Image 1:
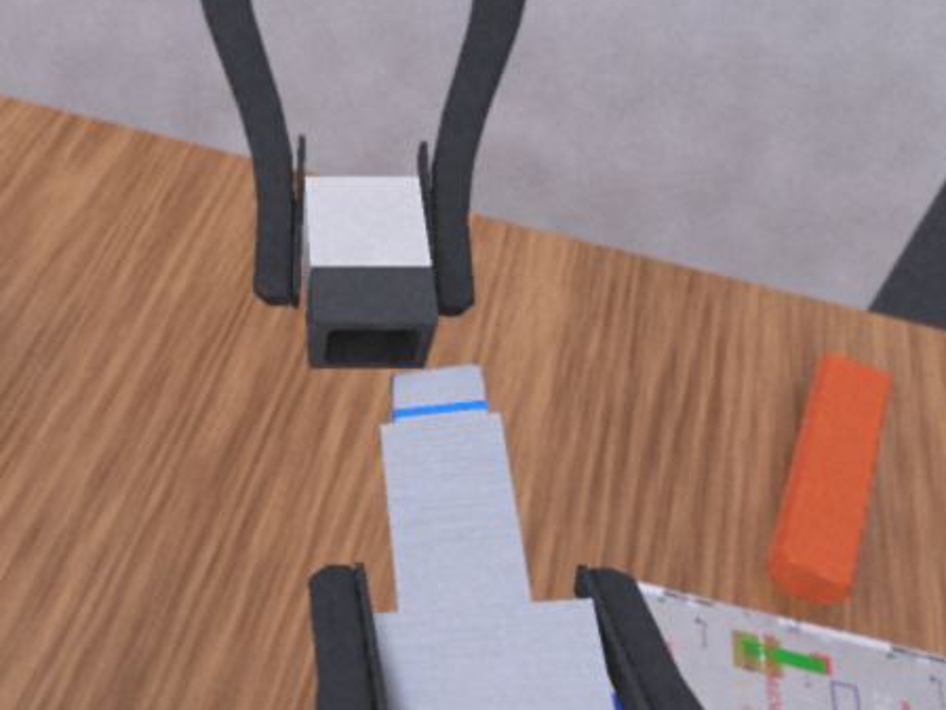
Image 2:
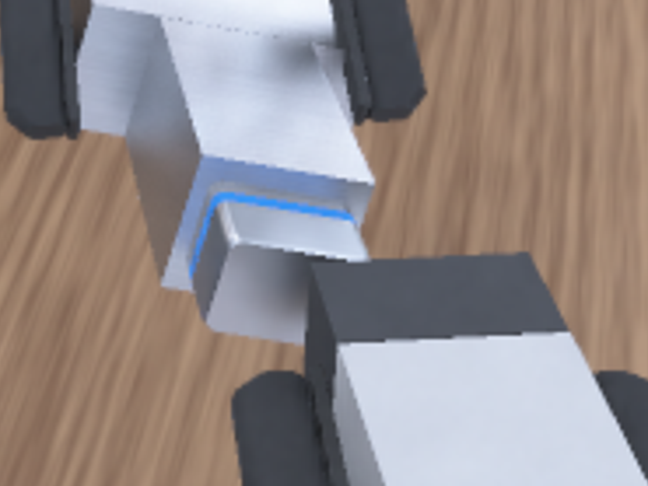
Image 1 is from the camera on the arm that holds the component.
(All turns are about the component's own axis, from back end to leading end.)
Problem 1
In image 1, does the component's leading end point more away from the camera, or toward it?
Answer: Away
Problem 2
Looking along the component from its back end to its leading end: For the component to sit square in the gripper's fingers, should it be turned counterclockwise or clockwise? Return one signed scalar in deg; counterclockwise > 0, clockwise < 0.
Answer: -15
